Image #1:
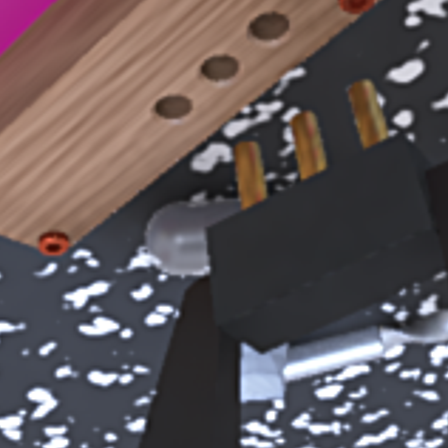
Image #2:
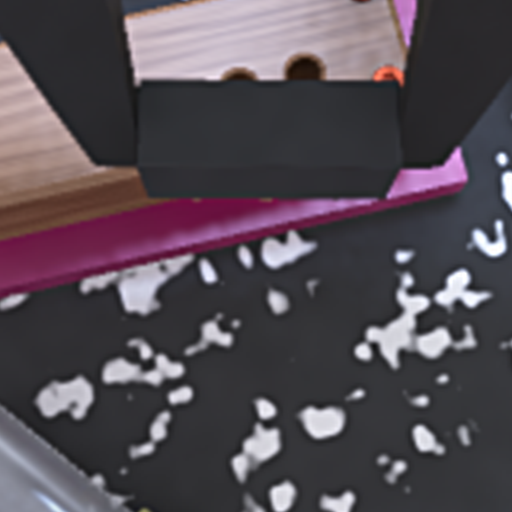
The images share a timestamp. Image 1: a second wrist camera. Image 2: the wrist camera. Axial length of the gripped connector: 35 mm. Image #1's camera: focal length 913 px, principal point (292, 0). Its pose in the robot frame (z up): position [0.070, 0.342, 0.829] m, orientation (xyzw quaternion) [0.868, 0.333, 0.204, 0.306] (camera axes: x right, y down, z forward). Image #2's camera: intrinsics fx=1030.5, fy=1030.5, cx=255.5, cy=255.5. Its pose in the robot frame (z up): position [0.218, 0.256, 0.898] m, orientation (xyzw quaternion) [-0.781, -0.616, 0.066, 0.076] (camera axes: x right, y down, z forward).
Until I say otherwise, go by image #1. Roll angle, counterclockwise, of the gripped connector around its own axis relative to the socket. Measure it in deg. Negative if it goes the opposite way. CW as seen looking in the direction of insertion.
-14

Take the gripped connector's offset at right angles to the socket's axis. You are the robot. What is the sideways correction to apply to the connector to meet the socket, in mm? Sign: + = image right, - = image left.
-13 mm

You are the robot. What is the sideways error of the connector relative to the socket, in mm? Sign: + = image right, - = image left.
+13 mm

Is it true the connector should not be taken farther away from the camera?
Yes

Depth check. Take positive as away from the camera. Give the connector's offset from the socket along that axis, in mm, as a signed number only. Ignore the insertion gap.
+15

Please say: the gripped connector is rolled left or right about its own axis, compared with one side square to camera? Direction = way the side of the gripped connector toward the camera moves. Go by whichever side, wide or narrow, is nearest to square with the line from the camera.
left

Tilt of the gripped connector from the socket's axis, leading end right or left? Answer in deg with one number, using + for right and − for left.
-1
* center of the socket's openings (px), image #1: (220, 71)
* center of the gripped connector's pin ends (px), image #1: (302, 120)
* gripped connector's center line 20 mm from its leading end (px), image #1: (323, 214)
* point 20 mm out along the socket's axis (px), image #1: (232, 167)
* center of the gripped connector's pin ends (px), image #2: (266, 187)
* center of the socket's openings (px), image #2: (239, 87)
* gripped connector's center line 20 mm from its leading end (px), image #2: (267, 153)
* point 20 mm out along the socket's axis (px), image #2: (236, 42)
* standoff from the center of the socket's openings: 1 mm
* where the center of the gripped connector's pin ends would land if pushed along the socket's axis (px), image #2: (266, 189)
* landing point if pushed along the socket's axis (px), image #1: (301, 114)
